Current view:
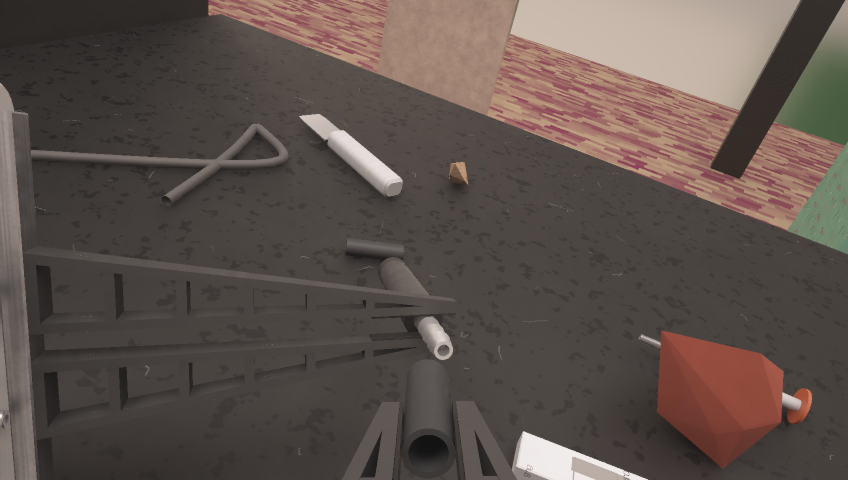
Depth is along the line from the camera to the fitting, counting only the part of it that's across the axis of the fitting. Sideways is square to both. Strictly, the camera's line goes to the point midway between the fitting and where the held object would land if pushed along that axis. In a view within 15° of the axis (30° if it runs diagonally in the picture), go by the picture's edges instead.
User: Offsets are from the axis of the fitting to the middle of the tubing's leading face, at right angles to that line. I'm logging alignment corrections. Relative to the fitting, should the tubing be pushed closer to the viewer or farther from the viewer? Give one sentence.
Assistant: It should be pushed farther from the viewer.
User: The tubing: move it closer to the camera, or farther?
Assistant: Farther
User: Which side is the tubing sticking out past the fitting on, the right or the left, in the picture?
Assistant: left
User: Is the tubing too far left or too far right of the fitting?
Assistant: left
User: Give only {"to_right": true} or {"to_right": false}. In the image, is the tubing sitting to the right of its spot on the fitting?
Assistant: {"to_right": false}
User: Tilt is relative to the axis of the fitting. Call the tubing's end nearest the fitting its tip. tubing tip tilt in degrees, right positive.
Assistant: 10
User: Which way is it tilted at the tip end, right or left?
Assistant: right
